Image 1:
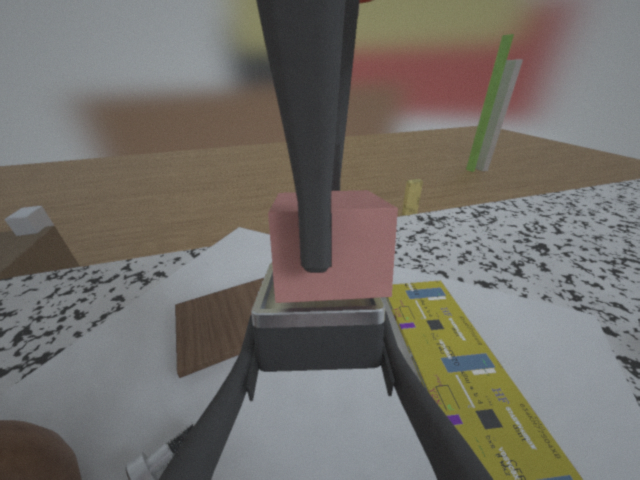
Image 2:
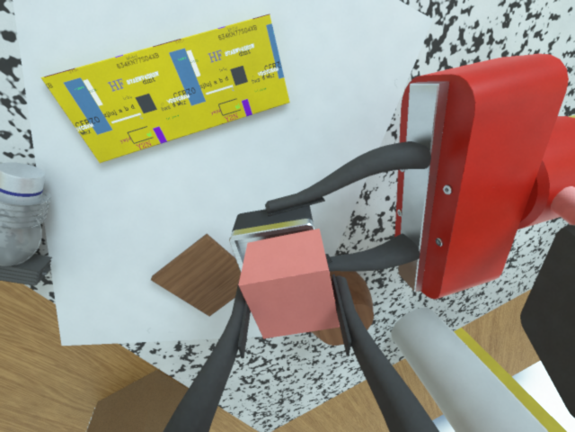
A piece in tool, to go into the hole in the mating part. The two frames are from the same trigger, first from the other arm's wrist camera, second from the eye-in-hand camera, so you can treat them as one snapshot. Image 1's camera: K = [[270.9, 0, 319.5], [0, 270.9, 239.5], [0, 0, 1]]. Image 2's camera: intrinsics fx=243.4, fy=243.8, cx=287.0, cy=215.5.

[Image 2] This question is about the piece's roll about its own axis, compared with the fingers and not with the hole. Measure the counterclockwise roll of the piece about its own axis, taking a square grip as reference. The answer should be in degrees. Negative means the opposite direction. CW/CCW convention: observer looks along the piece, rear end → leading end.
11
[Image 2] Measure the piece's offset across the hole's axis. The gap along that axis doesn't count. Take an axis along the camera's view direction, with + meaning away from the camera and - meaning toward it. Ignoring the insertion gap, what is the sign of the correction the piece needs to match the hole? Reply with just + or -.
+
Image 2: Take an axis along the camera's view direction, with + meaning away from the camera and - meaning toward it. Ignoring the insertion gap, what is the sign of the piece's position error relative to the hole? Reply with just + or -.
-
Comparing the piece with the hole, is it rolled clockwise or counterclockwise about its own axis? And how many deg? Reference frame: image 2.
3° counterclockwise
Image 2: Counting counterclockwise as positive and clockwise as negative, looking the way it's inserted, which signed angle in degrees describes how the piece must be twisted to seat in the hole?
-3°
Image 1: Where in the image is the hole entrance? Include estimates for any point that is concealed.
(317, 280)
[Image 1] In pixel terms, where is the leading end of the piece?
(328, 274)
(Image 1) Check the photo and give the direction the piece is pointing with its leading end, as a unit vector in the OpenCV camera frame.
[0.02, 0.95, 0.31]
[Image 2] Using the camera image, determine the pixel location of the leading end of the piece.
(290, 263)
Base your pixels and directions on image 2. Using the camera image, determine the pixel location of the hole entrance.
(278, 263)
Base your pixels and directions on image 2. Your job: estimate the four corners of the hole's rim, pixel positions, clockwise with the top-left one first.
(234, 240), (308, 228), (317, 283), (253, 292)
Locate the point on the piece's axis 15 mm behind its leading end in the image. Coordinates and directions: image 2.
(291, 286)
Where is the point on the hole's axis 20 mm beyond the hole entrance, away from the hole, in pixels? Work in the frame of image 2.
(277, 293)
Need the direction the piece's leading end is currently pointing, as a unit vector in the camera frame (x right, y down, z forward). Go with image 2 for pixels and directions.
[-0.01, -0.51, 0.86]
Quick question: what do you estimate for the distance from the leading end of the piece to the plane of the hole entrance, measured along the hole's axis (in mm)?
6
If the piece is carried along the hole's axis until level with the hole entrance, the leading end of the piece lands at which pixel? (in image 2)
(290, 255)
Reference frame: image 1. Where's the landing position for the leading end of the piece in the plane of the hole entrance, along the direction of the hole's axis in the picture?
(328, 289)
